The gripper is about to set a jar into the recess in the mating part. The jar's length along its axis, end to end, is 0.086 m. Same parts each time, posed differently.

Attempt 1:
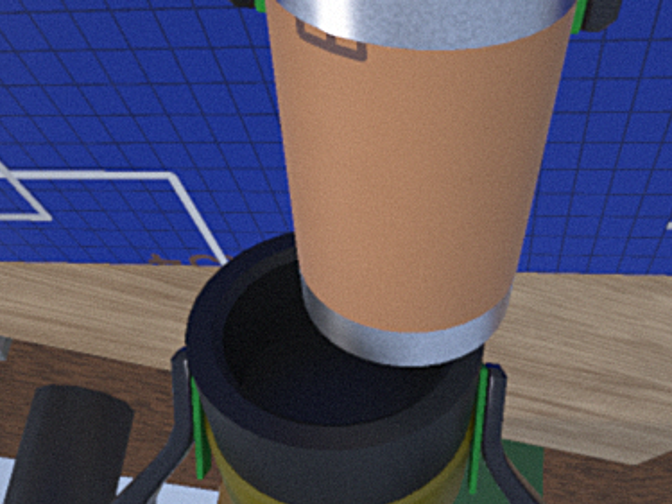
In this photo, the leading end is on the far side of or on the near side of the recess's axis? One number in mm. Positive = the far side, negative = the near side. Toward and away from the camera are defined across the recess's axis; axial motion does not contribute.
-1
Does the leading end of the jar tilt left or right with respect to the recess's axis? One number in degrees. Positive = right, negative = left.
0
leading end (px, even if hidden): x=406, y=293

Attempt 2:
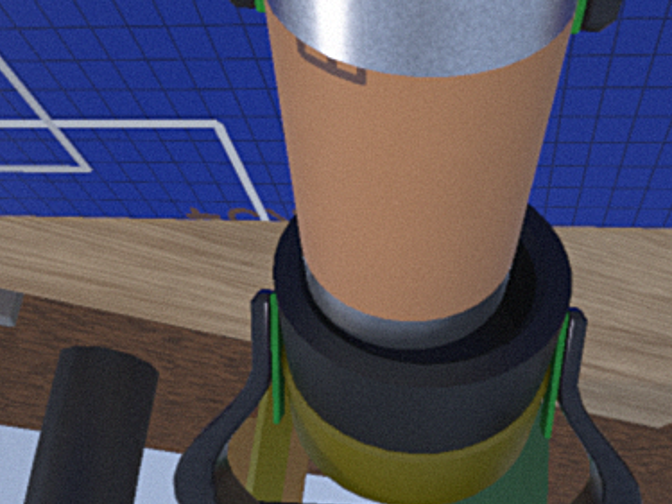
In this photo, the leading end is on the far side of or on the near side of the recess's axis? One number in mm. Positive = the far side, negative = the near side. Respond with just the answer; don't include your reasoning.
-4
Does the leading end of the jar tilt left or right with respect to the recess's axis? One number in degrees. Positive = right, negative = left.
0
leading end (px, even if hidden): x=407, y=271
